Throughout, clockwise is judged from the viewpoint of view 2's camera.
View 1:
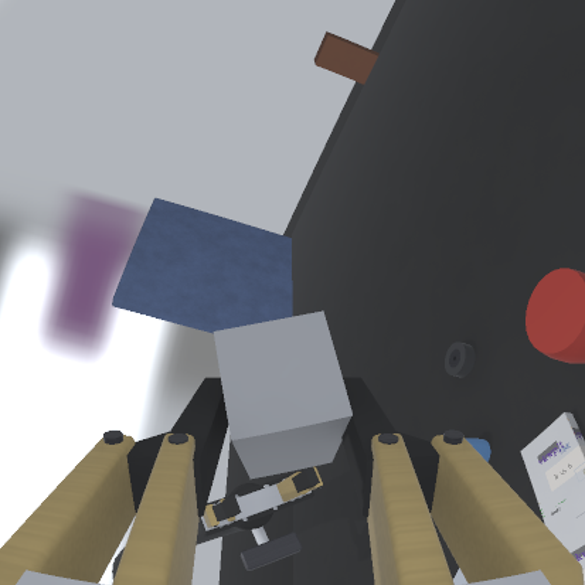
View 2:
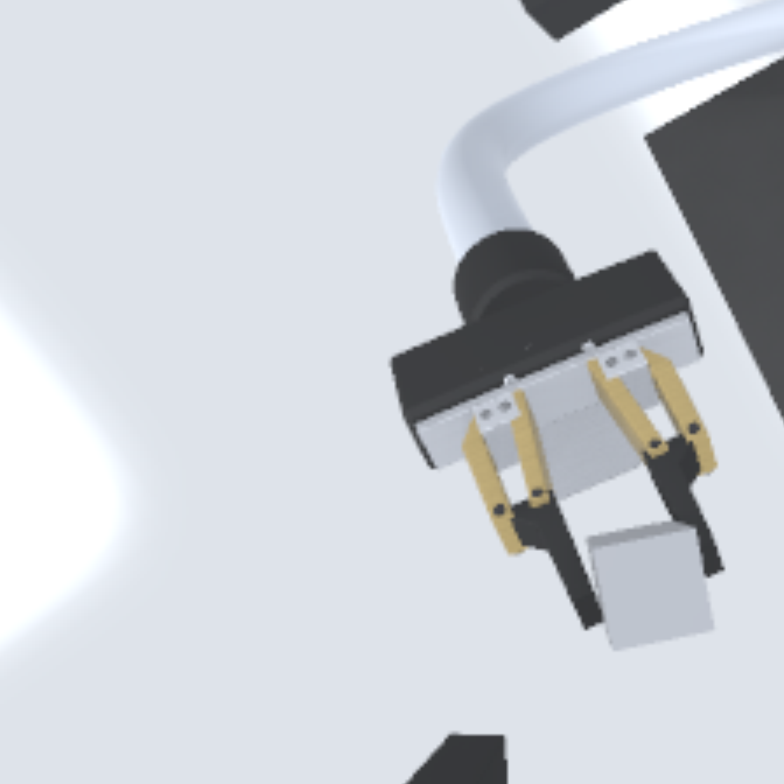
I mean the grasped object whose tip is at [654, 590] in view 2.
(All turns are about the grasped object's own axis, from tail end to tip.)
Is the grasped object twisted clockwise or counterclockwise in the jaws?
Clockwise
